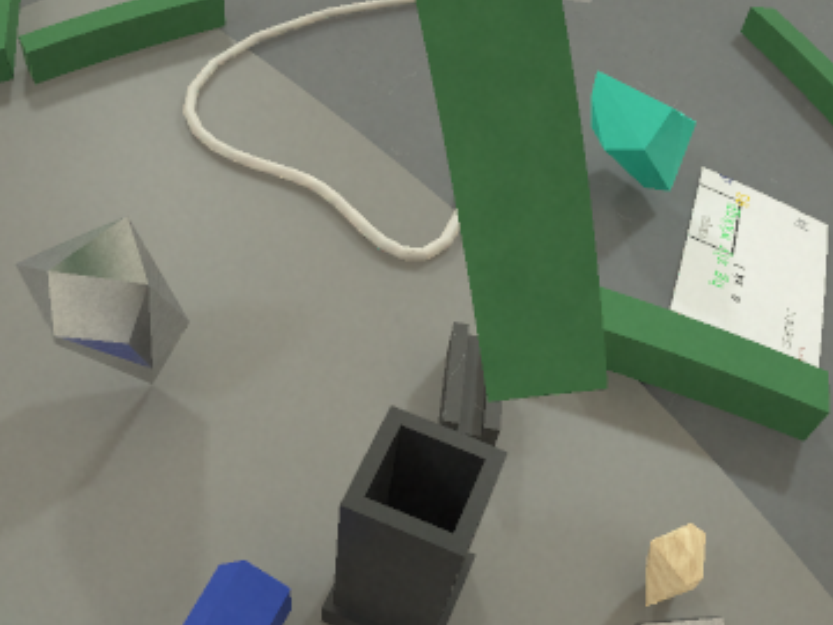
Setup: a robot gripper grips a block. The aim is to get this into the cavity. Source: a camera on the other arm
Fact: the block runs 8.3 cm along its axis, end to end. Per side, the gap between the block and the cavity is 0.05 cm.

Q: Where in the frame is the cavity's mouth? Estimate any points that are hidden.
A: [426, 477]

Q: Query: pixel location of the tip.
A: [541, 371]

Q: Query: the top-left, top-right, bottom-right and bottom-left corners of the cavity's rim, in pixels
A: [400, 424], [485, 459], [453, 533], [364, 496]

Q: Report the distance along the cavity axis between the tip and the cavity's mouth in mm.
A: 40.6 mm

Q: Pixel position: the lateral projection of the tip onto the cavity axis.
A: [460, 338]

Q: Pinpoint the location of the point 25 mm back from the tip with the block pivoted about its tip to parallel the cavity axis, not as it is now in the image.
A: [588, 251]

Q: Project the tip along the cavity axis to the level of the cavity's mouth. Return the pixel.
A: [489, 503]

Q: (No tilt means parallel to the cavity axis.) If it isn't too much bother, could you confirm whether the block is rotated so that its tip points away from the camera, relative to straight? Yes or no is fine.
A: No

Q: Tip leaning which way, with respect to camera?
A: Toward the camera.

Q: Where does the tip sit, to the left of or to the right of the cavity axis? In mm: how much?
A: 12.5 mm right

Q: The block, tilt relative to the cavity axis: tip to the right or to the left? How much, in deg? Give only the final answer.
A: 23° right

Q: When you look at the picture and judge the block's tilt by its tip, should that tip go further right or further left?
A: The tip should go further left.

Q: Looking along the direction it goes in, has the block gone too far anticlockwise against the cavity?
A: Yes

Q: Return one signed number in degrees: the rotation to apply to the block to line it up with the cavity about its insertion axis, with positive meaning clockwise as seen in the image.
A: 21
